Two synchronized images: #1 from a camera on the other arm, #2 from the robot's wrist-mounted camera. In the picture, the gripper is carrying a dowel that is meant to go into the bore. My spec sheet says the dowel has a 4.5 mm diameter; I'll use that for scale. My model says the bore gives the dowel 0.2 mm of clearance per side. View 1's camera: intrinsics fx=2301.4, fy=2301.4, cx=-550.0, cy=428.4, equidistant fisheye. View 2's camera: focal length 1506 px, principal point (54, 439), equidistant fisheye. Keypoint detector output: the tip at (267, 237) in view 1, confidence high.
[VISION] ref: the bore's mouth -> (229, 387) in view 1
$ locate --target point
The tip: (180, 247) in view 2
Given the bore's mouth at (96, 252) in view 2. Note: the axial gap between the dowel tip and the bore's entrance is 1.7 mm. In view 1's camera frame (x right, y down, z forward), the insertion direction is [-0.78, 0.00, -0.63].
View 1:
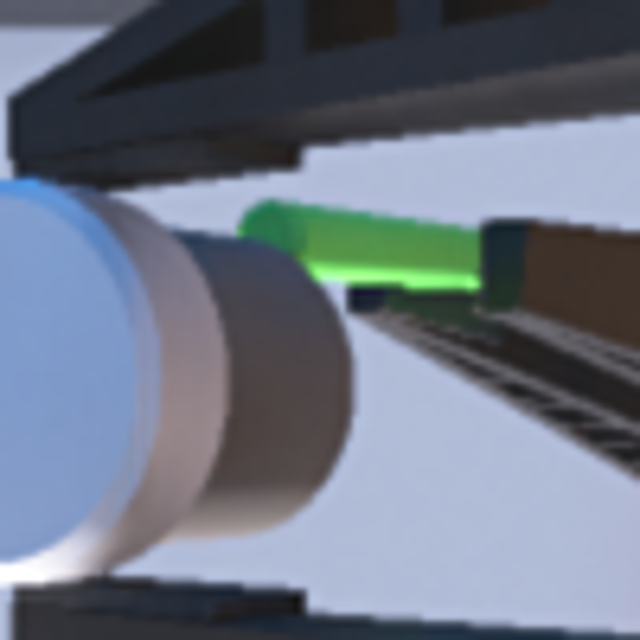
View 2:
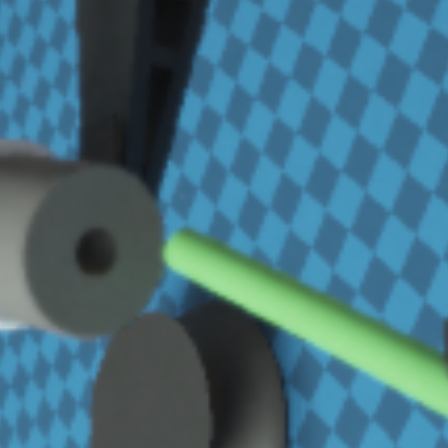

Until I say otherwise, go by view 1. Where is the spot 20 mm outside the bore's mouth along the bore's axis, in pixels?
(384, 391)

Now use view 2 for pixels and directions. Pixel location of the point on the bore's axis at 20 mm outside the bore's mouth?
(219, 278)

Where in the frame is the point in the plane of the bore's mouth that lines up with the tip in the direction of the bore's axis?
(170, 245)

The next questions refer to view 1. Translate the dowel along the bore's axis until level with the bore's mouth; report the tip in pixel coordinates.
(252, 235)

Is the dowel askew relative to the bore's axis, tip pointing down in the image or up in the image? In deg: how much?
1.4 deg down

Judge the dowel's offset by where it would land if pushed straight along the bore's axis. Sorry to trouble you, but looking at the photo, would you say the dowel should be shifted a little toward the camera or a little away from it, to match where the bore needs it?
away

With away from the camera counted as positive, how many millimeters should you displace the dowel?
1 mm

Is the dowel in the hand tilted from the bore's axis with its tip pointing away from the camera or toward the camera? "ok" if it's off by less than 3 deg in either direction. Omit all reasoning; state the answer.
toward

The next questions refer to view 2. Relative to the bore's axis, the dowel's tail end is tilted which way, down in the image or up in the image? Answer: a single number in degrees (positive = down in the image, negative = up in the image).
+10.3

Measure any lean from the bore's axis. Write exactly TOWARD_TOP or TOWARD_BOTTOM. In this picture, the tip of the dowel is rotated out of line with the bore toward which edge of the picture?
TOWARD_TOP
